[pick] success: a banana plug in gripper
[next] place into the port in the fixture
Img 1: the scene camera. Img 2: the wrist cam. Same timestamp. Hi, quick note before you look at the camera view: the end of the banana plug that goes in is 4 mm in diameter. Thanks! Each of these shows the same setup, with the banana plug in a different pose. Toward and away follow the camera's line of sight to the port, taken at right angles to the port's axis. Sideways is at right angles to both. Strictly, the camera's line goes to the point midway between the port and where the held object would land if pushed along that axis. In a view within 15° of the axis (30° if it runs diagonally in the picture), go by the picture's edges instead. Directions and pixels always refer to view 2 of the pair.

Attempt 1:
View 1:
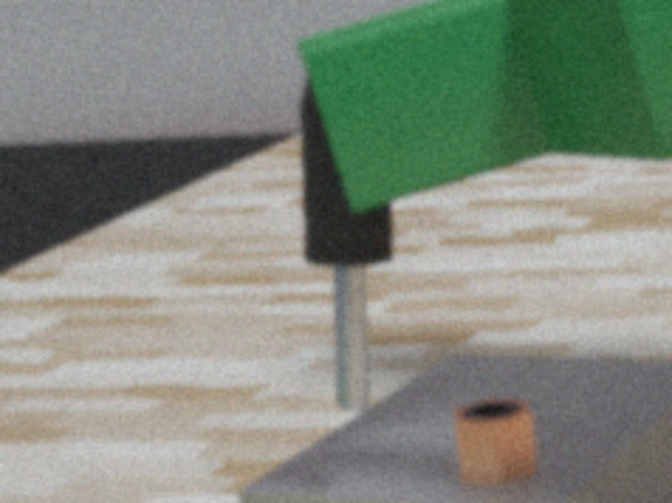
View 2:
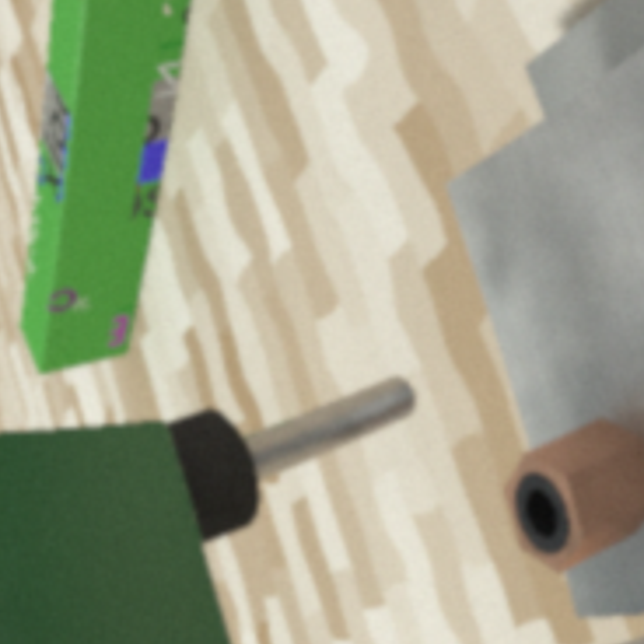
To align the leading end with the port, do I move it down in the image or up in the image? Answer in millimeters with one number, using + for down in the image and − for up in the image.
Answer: 14.1
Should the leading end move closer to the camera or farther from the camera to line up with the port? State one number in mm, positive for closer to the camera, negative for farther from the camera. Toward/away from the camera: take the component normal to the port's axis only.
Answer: 8.9

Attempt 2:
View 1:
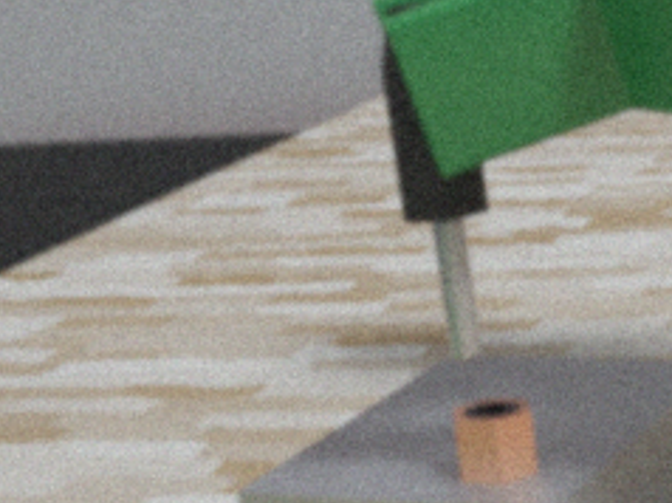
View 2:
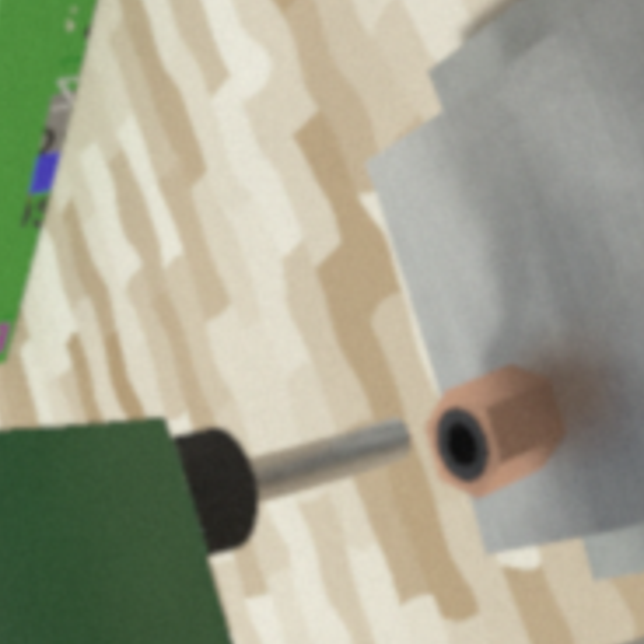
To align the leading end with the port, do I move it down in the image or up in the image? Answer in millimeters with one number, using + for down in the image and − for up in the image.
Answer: 2.7

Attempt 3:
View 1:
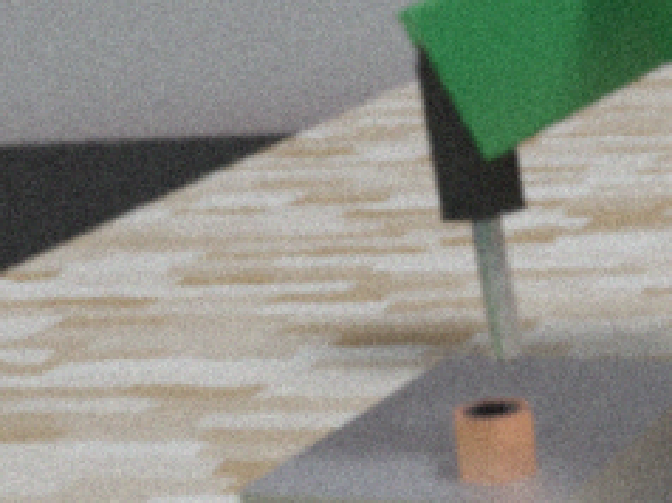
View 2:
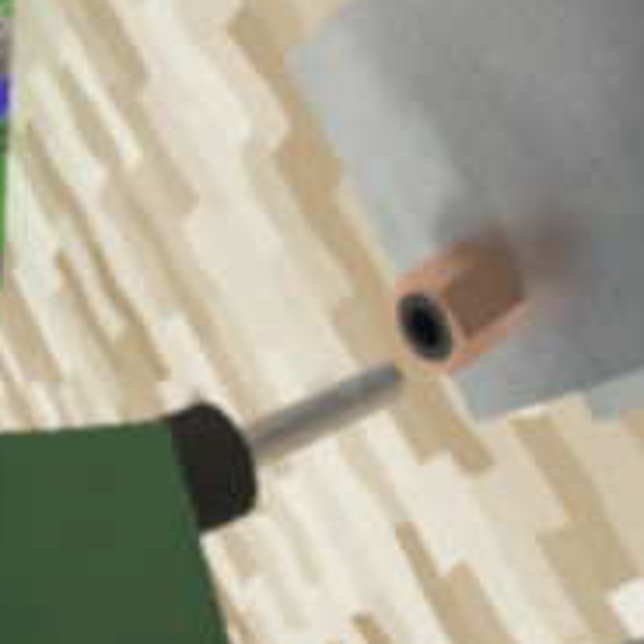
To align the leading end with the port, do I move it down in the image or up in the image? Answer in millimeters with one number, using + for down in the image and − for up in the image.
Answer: -2.5
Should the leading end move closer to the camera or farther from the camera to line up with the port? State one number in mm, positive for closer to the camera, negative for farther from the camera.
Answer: -1.3

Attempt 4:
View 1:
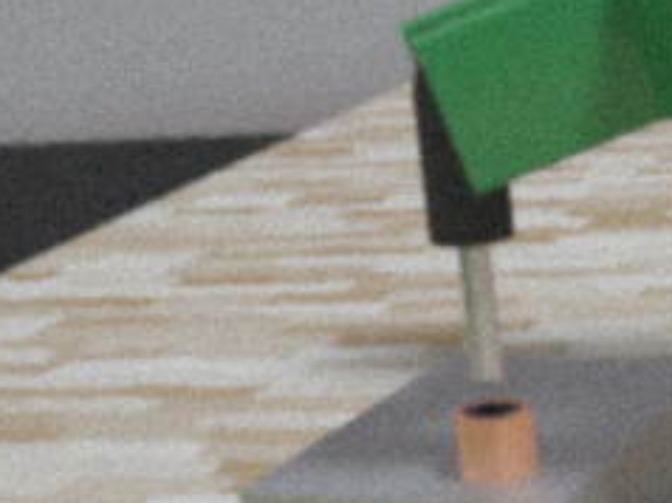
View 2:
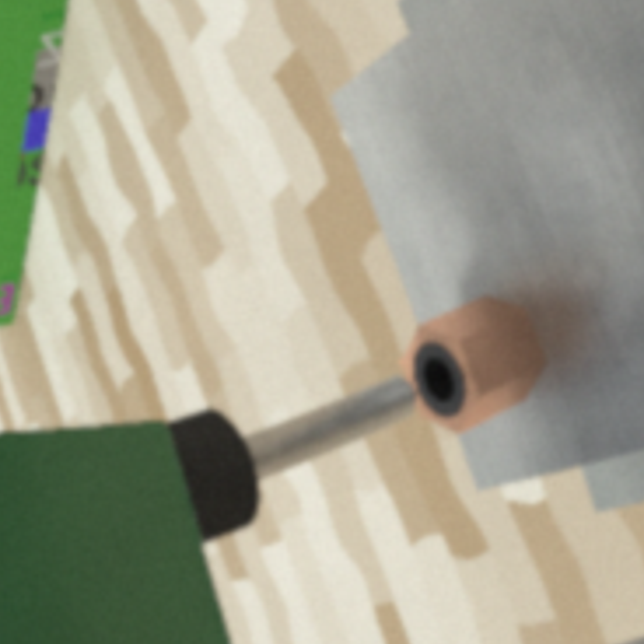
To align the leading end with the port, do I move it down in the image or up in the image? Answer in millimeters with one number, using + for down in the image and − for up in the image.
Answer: 0.0
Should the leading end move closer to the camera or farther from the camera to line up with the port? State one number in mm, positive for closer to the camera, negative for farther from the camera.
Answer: 0.0

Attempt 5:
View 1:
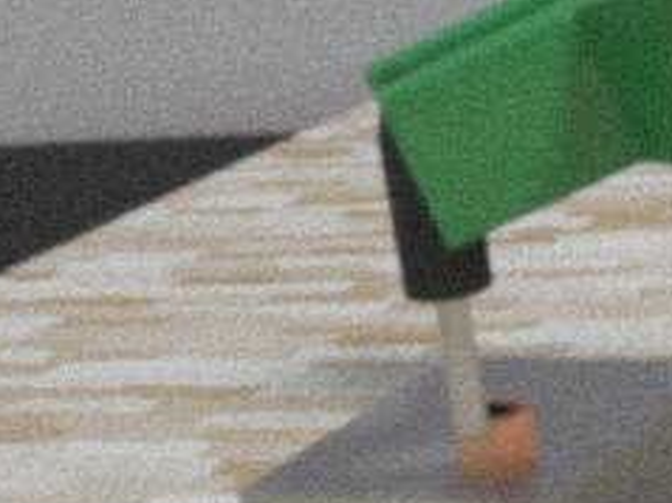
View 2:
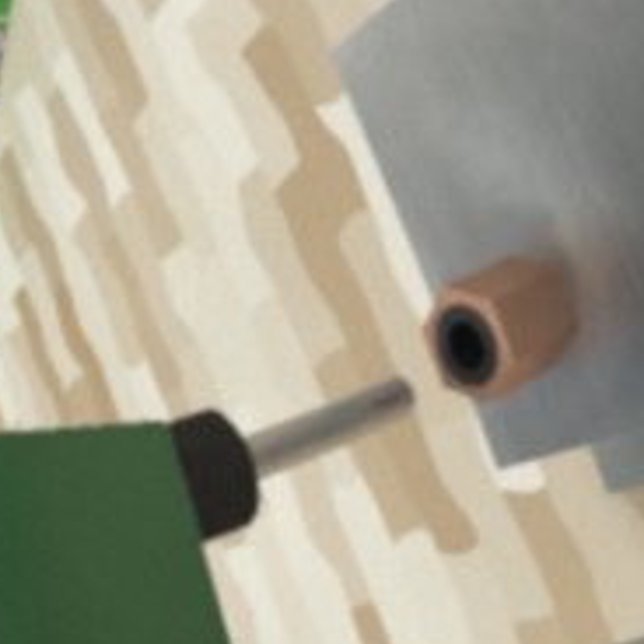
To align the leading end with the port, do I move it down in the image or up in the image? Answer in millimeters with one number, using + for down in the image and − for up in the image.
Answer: -1.5
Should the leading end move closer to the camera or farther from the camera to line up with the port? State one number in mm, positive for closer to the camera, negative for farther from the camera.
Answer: 9.3

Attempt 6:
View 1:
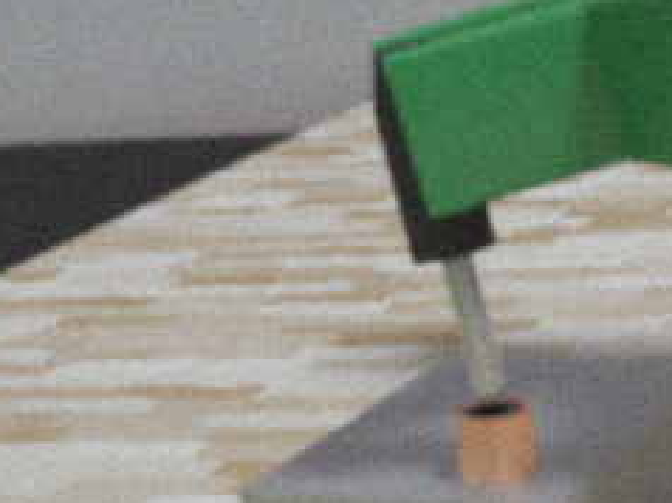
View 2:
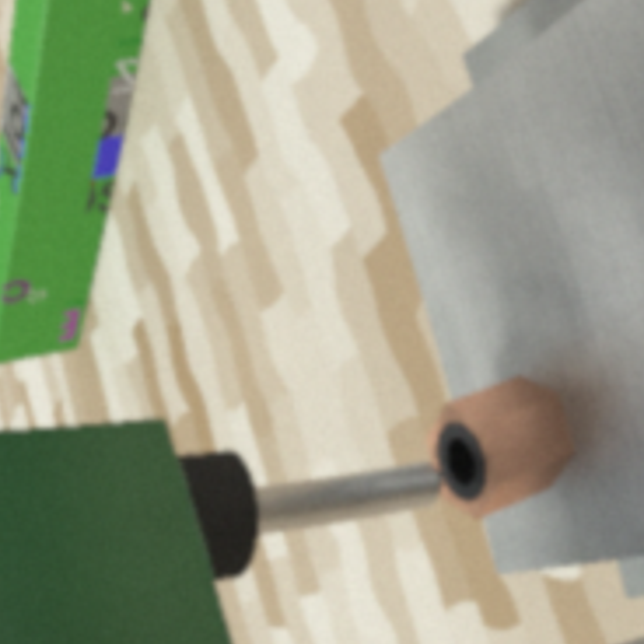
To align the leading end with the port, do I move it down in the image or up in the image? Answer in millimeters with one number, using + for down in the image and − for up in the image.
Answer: -0.9
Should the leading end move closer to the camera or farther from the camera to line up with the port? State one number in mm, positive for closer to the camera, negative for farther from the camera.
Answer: 1.3
